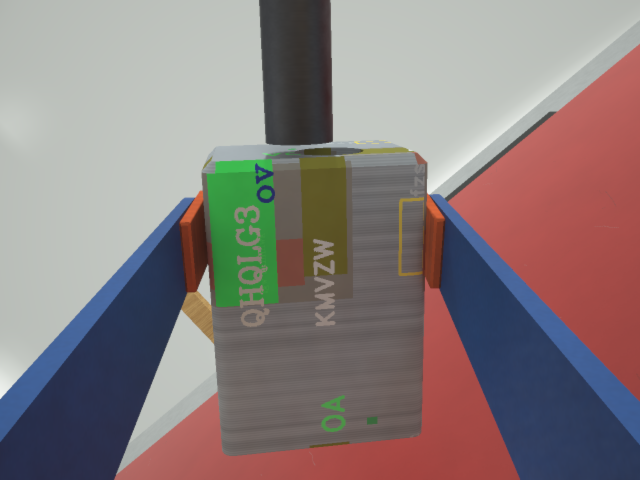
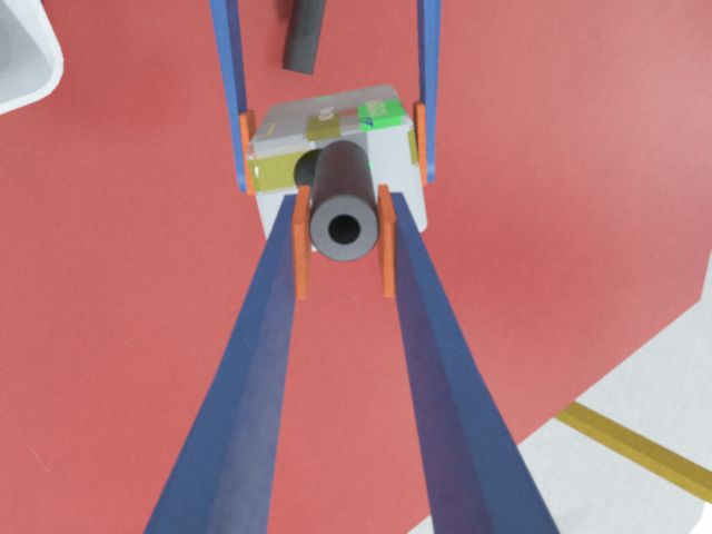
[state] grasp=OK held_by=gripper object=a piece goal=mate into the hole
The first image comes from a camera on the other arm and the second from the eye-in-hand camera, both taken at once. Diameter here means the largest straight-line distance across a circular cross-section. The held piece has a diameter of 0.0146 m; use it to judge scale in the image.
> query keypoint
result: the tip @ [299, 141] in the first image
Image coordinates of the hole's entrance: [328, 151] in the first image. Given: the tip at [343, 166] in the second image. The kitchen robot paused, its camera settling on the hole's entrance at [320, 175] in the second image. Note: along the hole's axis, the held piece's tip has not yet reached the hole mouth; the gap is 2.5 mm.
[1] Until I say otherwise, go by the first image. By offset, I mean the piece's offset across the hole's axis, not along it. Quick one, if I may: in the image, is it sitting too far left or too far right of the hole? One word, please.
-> left

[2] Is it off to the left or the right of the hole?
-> left

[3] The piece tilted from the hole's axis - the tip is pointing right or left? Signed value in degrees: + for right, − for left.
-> 0

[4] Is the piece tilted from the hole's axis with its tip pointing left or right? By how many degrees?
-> 0 deg

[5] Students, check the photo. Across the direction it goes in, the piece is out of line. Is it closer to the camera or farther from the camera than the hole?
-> Closer

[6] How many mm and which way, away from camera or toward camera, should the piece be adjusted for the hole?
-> 2.8 mm away from the camera.

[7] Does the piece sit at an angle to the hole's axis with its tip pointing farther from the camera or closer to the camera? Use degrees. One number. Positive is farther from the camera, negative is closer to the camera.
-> 0

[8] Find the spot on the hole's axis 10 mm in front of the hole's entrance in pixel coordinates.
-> [328, 105]

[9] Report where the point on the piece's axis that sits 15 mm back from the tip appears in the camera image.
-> [297, 70]

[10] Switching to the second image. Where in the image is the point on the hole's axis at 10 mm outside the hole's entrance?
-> [319, 185]

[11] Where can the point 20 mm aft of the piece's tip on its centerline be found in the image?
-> [343, 187]

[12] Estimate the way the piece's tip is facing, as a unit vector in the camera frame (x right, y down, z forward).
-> [-0.02, -0.38, 0.92]

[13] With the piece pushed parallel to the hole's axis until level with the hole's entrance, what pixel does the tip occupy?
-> [343, 164]

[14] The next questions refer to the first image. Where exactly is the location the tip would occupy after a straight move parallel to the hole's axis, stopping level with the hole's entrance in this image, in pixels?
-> [299, 153]
